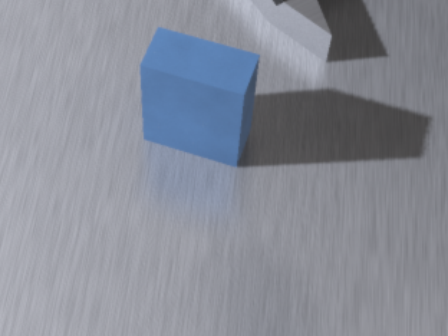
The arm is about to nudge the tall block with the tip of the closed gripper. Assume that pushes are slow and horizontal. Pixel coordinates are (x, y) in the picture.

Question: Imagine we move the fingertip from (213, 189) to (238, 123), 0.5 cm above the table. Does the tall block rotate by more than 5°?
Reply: Yes
